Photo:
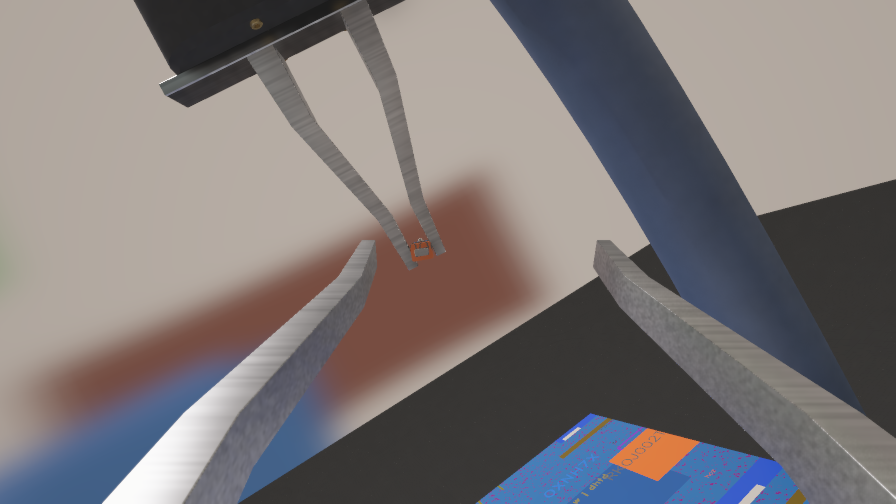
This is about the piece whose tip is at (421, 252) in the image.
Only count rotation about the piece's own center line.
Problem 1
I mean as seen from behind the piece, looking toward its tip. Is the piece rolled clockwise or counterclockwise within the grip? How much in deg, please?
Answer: counterclockwise, 18°

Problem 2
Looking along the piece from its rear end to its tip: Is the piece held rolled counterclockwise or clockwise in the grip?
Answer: counterclockwise

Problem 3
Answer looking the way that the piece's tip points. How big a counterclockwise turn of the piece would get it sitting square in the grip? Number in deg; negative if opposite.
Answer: -18

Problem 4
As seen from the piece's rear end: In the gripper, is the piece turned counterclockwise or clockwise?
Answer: counterclockwise
